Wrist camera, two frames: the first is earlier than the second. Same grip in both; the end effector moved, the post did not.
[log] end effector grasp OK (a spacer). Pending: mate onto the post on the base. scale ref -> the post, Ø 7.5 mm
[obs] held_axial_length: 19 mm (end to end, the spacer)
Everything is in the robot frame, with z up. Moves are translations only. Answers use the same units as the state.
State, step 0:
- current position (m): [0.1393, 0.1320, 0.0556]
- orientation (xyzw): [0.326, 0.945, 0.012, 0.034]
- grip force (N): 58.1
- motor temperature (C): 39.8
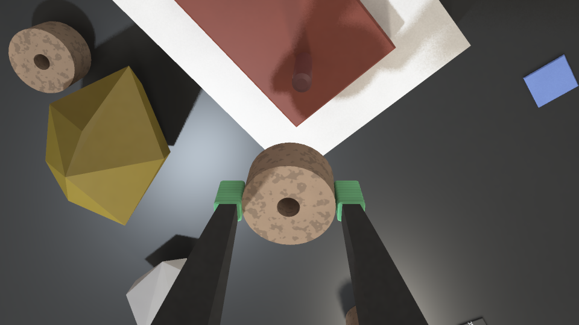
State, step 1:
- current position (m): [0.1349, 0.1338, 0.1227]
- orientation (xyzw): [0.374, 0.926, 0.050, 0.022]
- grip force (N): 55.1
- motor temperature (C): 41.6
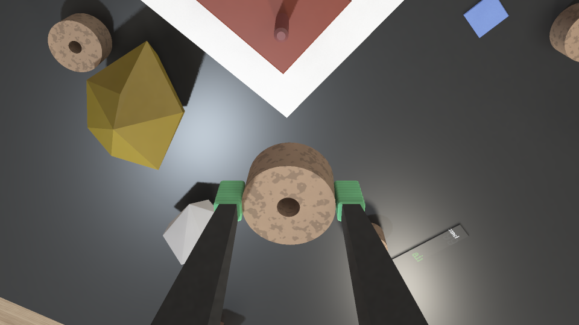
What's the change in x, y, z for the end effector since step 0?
[-0.0044, 0.0018, 0.0671]
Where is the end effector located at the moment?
[0.1349, 0.1338, 0.1227]
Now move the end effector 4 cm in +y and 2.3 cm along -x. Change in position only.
[-0.0230, 0.0400, 0.0000]
